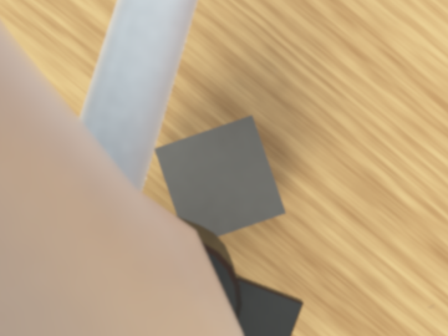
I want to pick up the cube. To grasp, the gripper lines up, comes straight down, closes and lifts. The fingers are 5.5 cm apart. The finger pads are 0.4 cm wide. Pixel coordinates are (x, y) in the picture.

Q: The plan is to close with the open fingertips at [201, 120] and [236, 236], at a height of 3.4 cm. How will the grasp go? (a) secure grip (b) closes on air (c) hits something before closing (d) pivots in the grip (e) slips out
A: a
